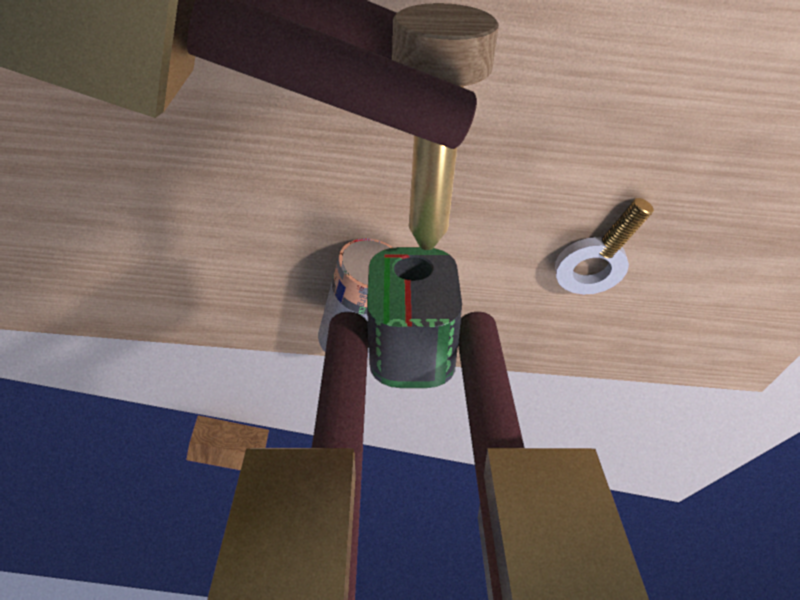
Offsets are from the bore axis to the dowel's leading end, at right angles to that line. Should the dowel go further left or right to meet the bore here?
left
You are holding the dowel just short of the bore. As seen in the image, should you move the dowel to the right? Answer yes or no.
No
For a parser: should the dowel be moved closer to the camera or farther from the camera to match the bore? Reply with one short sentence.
It should be moved closer to the camera.
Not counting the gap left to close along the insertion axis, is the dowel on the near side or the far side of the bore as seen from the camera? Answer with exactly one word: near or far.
far
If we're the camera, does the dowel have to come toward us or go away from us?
toward us
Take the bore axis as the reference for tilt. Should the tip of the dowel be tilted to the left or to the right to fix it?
The tip should be tilted to the right.
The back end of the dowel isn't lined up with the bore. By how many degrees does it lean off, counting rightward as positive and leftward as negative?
+2°
